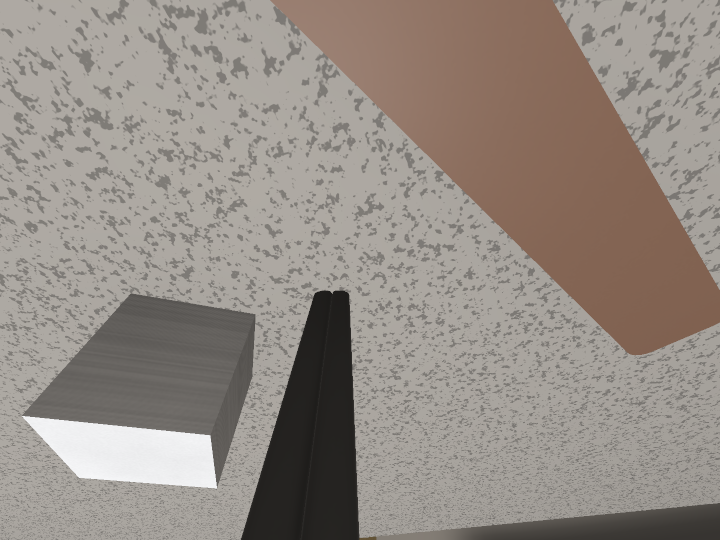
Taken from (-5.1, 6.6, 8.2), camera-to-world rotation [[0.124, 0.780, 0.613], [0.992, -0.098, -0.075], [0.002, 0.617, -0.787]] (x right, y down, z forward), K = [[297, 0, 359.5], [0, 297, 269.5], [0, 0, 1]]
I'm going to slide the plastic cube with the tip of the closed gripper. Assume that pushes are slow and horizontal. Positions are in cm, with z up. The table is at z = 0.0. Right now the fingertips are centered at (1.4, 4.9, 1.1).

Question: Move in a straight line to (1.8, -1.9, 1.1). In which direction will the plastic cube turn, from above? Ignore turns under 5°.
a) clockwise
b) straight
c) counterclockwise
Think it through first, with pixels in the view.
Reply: The push goes from (332, 298) to (146, 323).
In the view, it goes mostly left.
The center of mass is at (173, 390). Projected to the push's height, it's at (187, 363).
The push's line passes above the center of mass.
Pushing left, above the center of mass, turns it counterclockwise.
Answer: c

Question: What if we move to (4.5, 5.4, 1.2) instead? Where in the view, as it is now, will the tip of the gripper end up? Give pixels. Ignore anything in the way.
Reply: (359, 354)

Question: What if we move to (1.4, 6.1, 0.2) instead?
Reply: (367, 276)

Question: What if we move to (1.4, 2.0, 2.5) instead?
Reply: (235, 339)

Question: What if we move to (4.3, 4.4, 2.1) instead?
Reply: (332, 374)

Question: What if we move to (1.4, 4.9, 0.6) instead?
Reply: (333, 288)

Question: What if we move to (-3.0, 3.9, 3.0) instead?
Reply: (232, 204)
